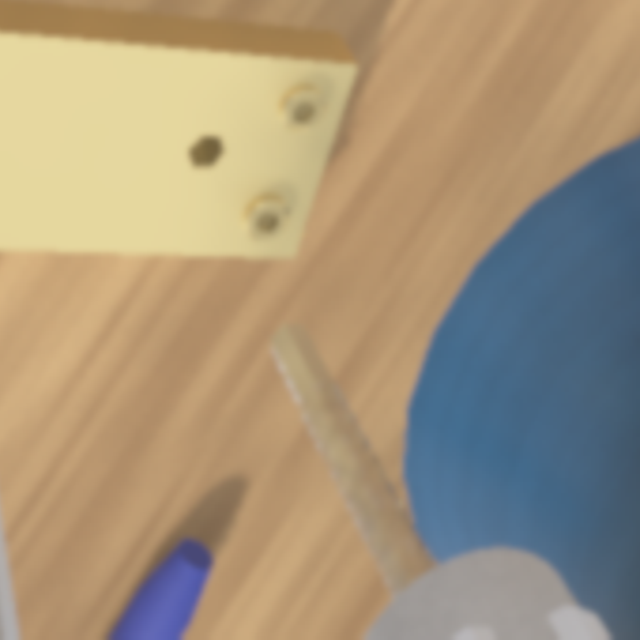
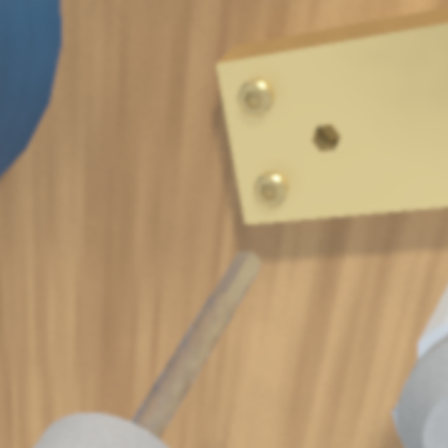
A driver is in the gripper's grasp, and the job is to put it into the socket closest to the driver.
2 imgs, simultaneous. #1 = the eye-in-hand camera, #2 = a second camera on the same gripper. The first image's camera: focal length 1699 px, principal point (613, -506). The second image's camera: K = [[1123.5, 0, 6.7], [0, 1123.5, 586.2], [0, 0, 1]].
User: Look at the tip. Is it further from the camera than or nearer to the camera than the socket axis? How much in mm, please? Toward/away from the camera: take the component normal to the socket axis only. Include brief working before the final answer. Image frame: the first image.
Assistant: The first image: tip at (288, 338), socket at (206, 151)
The second image: tip at (248, 262), socket at (326, 138)
Let g be the gap along the axis, d the offset away from the first image's camera, and s the offset to the right in the first image
s ≈ 0.6 mm
In the first image it looks 18.9 mm out along the axis: 0.58 g + 0.81 d = 18.9
In the second image it looks 2.2 mm across the axis (right is positive): -0.99 d - 0.14 s = 2.2
Solving: g = 35.8 mm, d = -2.3 mm
So: 2.3 mm nearer
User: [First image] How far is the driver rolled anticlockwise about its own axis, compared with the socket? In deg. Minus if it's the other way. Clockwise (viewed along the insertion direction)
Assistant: 0
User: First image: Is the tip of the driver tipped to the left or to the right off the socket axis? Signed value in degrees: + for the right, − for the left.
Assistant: -3
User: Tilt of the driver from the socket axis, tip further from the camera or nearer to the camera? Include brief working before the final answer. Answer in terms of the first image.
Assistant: Tip at (288, 338)
30 mm back along its center line: (397, 549)
If it were straight, that would be at (387, 584)
The difference has a component of 23.5 px nearer to the camera
At about 9.39 px/mm, that's 23.5 / 9.39 = 2.5 mm
Its tail end leans asin(2.5 / 30) = 5° that way, so its tip points further from the camera
So: further
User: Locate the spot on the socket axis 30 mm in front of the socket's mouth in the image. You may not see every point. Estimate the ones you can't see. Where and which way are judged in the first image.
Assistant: (274, 321)
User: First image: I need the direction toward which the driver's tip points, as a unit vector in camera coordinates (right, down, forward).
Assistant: [-0.46, -0.12, 0.88]
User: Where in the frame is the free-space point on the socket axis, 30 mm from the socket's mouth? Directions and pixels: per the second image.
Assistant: (254, 226)
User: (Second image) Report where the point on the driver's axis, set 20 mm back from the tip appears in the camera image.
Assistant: (191, 353)
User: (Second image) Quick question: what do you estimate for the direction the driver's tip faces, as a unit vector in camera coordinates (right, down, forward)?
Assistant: [0.45, -0.70, 0.55]
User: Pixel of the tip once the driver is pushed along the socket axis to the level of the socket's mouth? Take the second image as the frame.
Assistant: (333, 152)
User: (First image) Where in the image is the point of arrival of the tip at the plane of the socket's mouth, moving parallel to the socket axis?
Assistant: (205, 133)
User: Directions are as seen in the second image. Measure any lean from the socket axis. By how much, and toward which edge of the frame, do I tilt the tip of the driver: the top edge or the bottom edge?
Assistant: 5° toward the bottom edge
